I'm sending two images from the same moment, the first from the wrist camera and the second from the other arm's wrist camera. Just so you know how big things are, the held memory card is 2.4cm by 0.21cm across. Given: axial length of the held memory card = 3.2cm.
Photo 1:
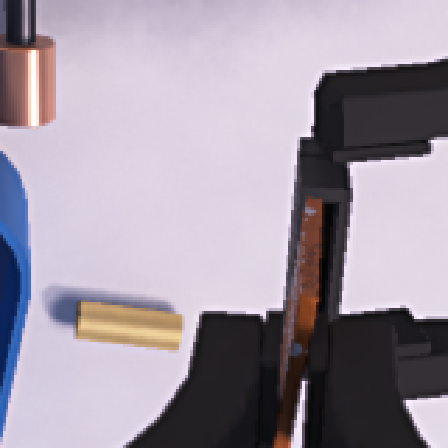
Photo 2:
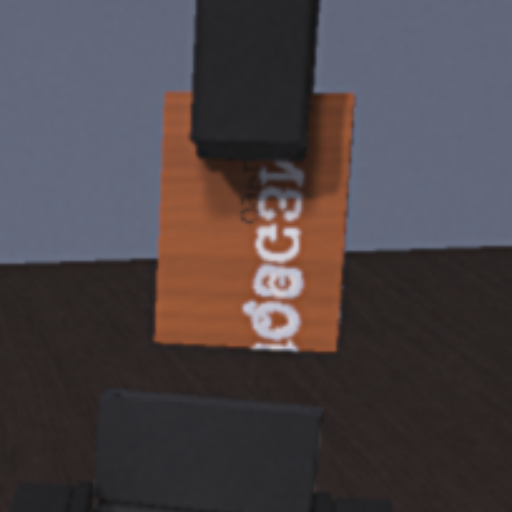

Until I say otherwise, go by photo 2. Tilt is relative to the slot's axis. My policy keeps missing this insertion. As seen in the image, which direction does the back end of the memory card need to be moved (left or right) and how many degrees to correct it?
Right, 2 degrees

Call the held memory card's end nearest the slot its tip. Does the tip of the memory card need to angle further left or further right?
Further left

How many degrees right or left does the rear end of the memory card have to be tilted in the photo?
2° right.

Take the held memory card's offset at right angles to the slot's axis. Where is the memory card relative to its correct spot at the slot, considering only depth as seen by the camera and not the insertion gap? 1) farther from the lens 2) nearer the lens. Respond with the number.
1

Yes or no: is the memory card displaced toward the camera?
No

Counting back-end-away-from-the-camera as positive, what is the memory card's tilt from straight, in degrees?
2 degrees

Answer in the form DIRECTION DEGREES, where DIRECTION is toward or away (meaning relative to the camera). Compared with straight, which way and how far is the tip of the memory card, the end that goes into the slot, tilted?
toward 2

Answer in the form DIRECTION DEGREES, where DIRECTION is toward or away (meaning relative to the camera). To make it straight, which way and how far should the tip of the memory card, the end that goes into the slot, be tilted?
away 2

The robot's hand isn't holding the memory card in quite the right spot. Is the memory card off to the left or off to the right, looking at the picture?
It's off to the right.

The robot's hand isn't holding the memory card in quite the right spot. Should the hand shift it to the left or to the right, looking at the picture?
It should shift it to the left.

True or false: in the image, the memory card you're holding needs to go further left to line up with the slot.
True
